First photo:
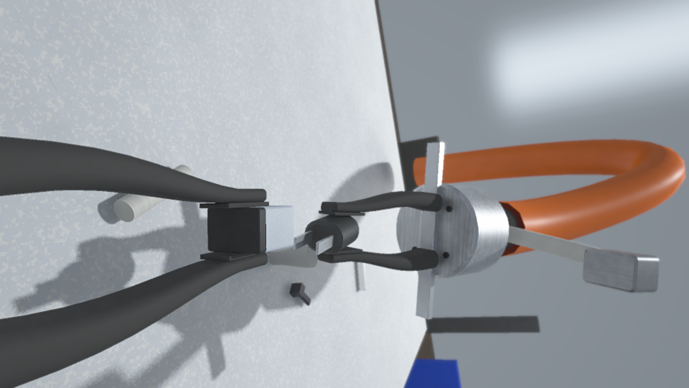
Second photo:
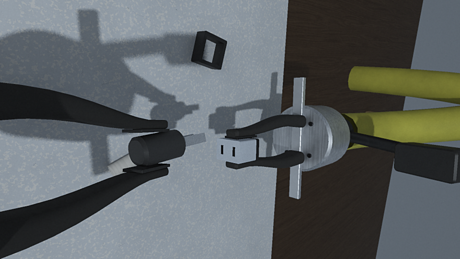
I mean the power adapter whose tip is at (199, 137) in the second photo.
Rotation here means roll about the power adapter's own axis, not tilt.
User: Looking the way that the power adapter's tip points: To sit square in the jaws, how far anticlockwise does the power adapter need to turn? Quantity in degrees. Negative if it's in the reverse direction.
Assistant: -5
